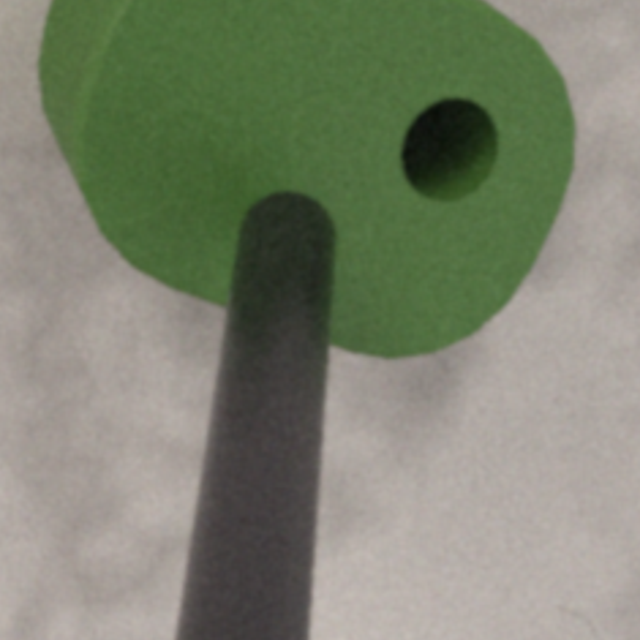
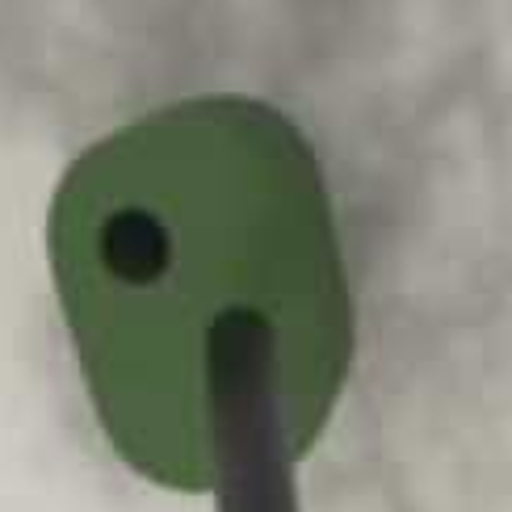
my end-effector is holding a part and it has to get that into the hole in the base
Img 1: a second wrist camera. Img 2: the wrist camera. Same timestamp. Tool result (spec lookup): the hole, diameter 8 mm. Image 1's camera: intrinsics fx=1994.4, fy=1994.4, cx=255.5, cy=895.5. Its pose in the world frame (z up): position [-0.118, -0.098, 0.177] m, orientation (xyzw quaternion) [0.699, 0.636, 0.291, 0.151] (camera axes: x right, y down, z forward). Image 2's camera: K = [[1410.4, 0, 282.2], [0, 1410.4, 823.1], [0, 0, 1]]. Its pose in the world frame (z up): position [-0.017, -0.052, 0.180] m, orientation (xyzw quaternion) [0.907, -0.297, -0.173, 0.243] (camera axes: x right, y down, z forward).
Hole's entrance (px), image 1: [450, 150]
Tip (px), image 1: [287, 239]
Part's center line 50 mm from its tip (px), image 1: [247, 594]
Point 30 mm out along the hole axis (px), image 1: [580, 279]
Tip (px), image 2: [239, 341]
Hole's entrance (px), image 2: [134, 247]
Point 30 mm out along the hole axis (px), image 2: [50, 316]
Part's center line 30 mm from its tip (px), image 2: [254, 480]
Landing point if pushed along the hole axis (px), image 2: [247, 330]
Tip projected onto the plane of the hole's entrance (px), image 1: [275, 222]
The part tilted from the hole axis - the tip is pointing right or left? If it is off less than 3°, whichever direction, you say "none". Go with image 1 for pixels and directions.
Right
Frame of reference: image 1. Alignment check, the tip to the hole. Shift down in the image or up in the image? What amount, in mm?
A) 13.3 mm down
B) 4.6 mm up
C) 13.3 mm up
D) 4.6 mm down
B
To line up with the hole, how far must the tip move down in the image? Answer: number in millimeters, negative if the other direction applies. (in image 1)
-4.6
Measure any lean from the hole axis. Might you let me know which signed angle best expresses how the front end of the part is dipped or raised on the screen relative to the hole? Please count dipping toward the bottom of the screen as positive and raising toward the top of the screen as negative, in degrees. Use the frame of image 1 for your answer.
-5°
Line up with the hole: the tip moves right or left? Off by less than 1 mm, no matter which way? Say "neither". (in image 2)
Left
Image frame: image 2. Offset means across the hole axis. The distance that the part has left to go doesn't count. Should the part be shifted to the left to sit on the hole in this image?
Yes
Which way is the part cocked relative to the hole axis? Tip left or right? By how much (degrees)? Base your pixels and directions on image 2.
Left, 14°
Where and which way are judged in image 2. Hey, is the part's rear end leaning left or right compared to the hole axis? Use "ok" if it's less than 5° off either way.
Right
